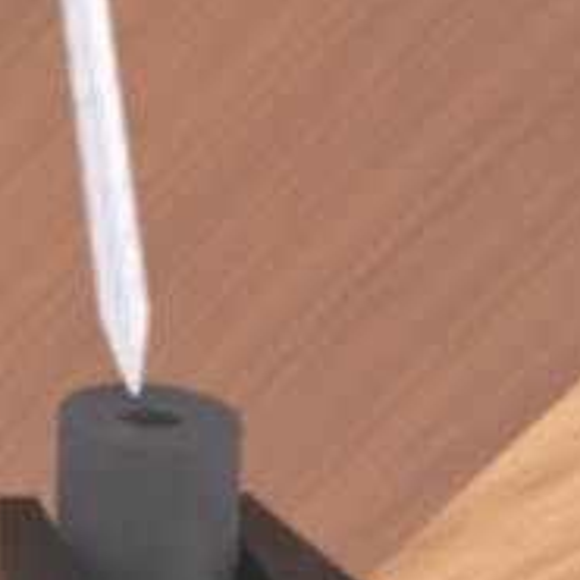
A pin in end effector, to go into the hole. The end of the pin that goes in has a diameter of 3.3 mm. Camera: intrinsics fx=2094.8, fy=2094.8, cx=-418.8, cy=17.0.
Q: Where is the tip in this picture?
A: (134, 393)
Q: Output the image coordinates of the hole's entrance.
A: (149, 414)
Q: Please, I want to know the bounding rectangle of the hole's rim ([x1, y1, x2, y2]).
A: [118, 403, 180, 426]
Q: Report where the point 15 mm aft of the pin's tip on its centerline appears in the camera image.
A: (105, 170)
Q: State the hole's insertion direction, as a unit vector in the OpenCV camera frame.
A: [0.01, 0.98, 0.19]
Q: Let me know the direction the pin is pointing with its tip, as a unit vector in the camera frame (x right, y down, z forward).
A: [0.03, 0.93, -0.37]
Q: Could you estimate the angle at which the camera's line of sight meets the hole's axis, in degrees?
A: 69
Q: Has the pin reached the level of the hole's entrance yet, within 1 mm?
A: Yes
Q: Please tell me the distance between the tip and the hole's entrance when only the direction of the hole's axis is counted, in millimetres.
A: 0.3
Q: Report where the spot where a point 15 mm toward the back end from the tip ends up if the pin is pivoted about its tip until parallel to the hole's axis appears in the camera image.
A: (143, 167)
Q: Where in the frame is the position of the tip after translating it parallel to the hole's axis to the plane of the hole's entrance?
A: (133, 397)
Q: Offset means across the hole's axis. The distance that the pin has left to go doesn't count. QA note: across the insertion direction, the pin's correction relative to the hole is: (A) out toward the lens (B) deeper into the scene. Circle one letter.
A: A
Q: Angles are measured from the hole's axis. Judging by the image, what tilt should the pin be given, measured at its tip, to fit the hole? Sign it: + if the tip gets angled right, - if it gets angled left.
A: -9°
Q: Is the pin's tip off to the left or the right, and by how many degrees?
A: The right, 9°
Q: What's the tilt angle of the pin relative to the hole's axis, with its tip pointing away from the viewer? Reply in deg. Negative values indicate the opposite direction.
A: -31
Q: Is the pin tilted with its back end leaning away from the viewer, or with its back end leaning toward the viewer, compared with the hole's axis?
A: Away
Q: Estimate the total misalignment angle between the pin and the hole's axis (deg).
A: 33
